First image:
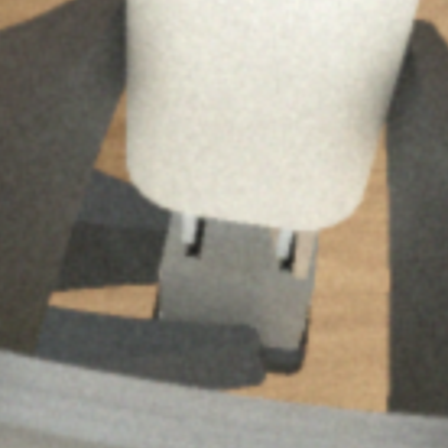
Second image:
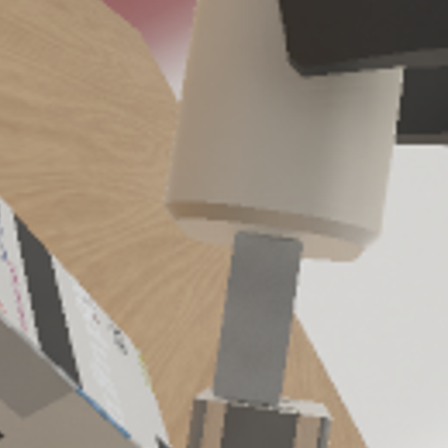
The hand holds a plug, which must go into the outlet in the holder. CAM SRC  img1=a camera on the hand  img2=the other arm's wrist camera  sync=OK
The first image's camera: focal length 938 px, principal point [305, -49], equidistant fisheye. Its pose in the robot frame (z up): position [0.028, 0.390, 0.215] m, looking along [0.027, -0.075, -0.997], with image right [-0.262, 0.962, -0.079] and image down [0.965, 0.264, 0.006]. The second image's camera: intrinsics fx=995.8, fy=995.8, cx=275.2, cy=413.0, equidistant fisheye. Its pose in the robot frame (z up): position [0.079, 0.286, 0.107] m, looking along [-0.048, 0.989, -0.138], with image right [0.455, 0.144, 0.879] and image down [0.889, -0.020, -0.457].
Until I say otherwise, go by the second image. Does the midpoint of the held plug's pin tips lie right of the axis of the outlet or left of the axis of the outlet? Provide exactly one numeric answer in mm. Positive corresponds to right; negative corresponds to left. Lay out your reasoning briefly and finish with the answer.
Tip at [248, 397], outlet at [264, 401]
Gap along the axis ≈ 0.1 mm
Pushed straight in, it lands at [247, 399]
Its miss has a component of 16.8 px left
Scale that way ≈ 10.14 px/mm
Offset = 16.8 / 10.14 = 1.7 mm
Answer: -1.7
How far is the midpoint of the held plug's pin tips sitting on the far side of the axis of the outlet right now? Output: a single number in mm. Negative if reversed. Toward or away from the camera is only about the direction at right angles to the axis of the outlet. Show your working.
The second image: tip at [248, 397], outlet at [264, 401]
The first image: tip at [237, 233], outlet at [242, 244]
Let g be the gap along the axis, d the offset away from the second image's camera, and s the offset to the right in the second image
s ≈ -1.7 mm
In the second image it looks 0.1 mm out along the axis: 1.0 g + 0.06 d = 0.1
In the first image it looks -1.0 mm across the axis (right is positive): 1.0 d + 0.02 s = -1.0
Solving: g = 0.2 mm, d = -1.0 mm
Answer: -1.0
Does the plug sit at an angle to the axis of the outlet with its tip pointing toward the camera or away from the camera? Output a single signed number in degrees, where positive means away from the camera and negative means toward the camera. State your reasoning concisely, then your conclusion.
If it were straight, the plug would be seen about 86° from end-on
It's seen about 86° from end-on
Its back end leans 86 - 86 = 0°
Answer: 0
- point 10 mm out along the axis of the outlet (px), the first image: [249, 201]
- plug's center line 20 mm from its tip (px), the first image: [250, 139]
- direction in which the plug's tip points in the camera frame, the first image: [-0.13, 0.79, 0.60]
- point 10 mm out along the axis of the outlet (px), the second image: [279, 301]
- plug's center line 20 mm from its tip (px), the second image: [277, 196]
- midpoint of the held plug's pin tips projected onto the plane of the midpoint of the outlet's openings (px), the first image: [236, 233]
